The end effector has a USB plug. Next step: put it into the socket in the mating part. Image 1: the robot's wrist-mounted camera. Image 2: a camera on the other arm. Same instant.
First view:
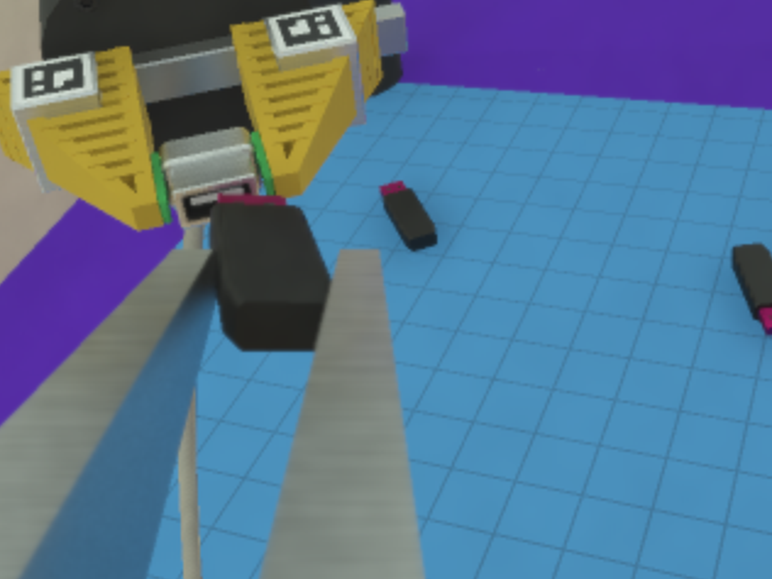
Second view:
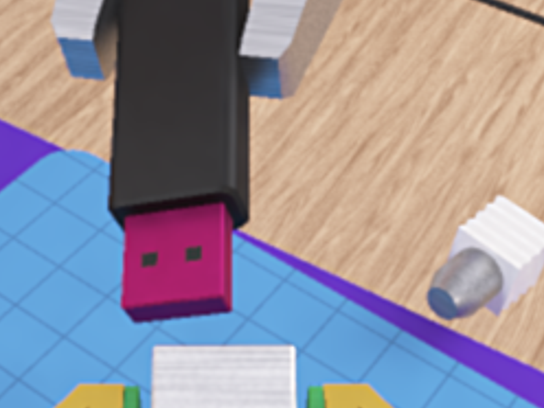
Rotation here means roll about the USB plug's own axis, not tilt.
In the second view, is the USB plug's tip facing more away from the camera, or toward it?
Toward

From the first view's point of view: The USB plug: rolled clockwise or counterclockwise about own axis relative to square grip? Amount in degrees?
7° clockwise
